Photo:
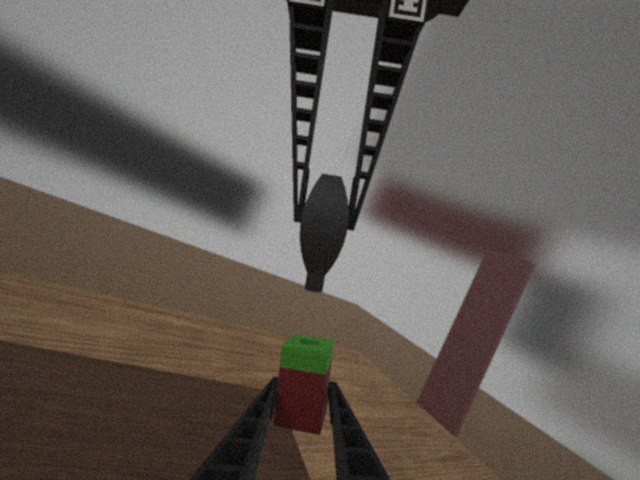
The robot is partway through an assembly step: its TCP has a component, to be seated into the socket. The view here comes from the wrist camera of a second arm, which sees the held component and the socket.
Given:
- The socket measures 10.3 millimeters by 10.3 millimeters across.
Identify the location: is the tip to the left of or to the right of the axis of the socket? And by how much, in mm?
0.4 mm left

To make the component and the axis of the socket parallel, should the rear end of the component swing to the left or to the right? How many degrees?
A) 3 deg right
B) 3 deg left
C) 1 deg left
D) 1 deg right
B

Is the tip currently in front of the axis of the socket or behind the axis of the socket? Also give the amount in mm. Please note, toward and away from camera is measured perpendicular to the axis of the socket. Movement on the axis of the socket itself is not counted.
2.0 mm in front

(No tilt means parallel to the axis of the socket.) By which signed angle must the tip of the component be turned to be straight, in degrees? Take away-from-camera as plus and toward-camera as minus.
-10°

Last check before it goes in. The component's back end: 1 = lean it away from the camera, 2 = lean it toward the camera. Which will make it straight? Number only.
1
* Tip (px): [313, 289]
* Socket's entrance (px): [309, 341]
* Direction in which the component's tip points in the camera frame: [-0.16, 0.98, 0.08]
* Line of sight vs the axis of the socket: 75 deg
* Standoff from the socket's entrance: 25.4 mm
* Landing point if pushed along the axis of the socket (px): [308, 342]
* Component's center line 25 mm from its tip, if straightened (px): [318, 239]
